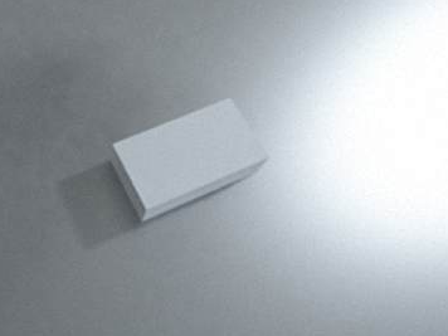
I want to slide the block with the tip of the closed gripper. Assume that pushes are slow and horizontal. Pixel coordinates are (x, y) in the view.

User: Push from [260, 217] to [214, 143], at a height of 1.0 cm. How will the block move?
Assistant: It slides, and turns counterclockwise by about 45° (seen from above).
